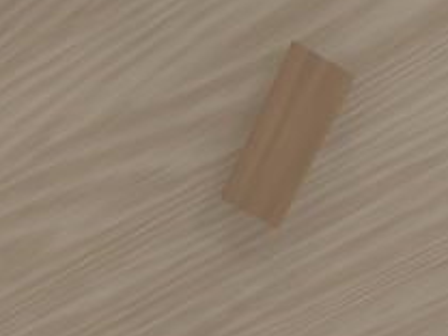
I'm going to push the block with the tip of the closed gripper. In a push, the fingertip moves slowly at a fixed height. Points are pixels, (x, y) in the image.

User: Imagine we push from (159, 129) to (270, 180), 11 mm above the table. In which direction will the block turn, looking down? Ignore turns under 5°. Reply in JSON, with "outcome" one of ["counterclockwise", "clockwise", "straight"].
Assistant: {"outcome": "counterclockwise"}
